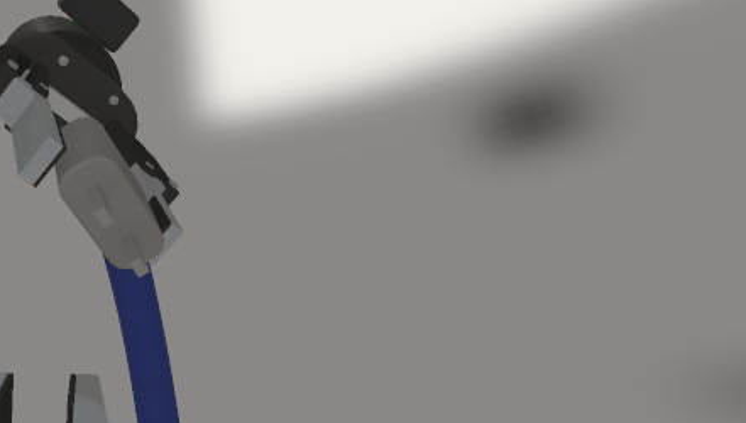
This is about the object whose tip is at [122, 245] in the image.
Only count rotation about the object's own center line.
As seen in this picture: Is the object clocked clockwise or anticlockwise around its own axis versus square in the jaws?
clockwise
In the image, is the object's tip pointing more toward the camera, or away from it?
toward
